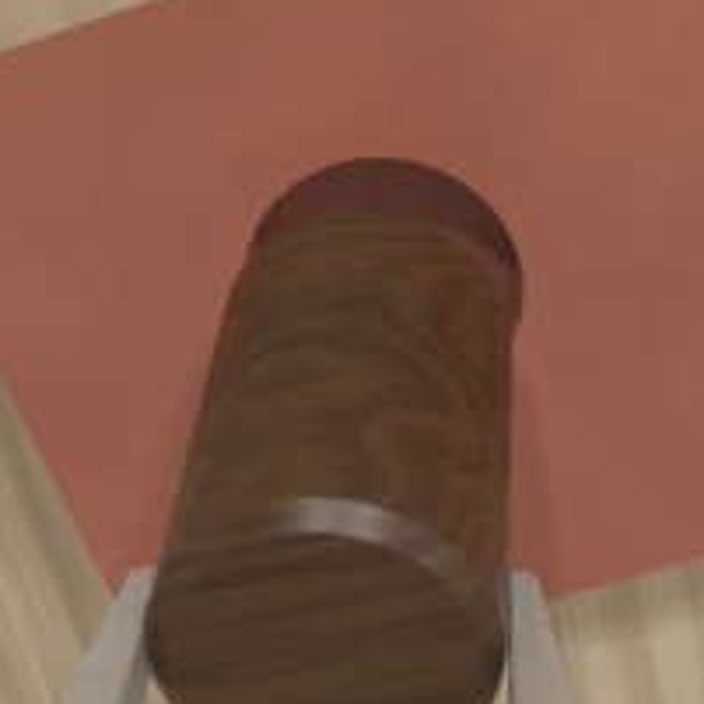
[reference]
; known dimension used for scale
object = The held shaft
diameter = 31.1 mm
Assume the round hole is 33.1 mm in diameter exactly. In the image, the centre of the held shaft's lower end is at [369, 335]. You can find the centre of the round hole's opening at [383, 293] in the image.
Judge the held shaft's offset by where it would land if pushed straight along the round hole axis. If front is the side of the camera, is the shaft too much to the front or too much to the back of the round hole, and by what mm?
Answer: Too much to the front, 5 mm.

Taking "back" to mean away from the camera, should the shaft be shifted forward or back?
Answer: back

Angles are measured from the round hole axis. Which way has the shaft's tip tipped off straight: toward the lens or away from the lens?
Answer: Toward the lens, by 5°.

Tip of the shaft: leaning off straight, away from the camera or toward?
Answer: Toward
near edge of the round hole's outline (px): [397, 158]
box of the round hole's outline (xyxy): [242, 157, 523, 418]
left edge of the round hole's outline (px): [242, 276]
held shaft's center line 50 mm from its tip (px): [329, 619]
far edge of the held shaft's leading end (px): [358, 441]
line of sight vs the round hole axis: 24°
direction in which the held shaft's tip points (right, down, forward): [0.02, -0.62, 0.79]
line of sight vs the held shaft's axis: 30°
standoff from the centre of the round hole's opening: 22 mm
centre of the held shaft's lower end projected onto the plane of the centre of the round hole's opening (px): [378, 255]
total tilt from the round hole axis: 5°
